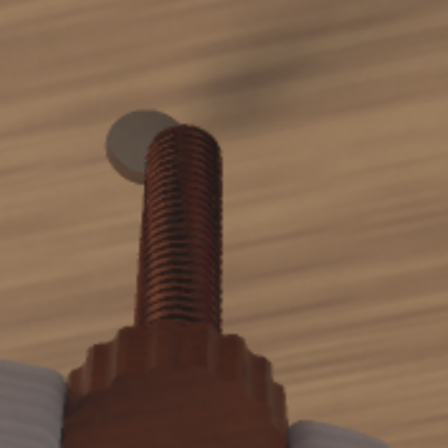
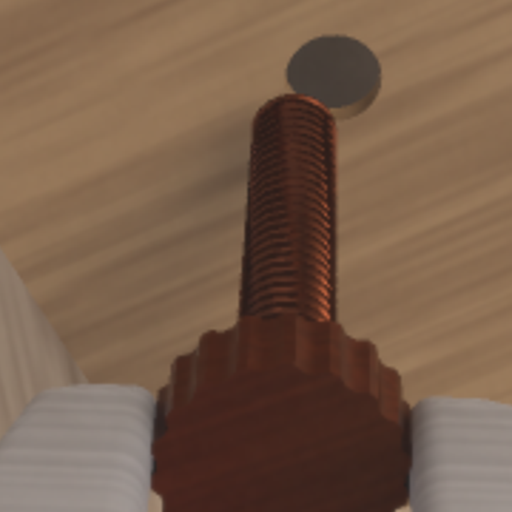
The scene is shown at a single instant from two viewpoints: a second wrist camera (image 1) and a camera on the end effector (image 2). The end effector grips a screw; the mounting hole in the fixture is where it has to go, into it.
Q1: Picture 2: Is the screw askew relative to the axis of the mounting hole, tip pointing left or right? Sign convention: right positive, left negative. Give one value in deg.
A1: 3

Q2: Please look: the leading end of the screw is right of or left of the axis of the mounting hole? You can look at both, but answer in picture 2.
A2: left

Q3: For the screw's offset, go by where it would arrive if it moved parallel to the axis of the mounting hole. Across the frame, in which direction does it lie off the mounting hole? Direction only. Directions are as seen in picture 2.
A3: left

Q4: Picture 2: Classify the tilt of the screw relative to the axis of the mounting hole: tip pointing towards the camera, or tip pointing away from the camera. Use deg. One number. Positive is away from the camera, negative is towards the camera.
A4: 0

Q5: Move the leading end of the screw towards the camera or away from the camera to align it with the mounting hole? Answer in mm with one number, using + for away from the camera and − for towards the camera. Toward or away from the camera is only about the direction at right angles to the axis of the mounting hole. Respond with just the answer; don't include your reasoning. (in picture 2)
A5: -2

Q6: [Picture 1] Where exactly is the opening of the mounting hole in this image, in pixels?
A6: (148, 147)

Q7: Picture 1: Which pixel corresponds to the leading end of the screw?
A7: (184, 156)

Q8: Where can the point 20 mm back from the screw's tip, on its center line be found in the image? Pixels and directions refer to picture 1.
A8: (179, 294)

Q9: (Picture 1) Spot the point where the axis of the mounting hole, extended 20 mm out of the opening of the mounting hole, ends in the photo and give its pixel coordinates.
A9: (125, 279)

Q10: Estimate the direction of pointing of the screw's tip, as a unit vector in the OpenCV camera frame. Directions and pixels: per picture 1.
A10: [-0.02, -0.54, 0.84]

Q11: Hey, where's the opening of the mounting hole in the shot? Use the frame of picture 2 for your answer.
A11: (333, 78)

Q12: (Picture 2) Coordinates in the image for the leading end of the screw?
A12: (294, 129)

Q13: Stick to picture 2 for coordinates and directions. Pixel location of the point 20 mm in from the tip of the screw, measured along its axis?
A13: (288, 285)

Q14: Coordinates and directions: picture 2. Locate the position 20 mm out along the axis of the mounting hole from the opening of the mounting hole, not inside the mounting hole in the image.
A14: (346, 225)

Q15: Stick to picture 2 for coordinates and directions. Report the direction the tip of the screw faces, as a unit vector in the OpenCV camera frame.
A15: [-0.02, -0.54, 0.84]

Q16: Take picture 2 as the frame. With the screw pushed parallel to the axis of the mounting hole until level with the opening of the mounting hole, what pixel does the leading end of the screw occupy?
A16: (293, 103)

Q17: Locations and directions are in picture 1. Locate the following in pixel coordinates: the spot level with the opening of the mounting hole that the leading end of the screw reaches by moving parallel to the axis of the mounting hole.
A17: (187, 133)

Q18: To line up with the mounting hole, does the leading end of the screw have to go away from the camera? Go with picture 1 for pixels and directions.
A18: yes

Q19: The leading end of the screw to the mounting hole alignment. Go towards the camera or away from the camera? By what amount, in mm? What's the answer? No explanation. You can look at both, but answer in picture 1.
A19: 2 mm away

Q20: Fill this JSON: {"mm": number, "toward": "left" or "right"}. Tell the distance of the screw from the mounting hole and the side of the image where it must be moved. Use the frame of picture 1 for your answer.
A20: {"mm": 3, "toward": "left"}
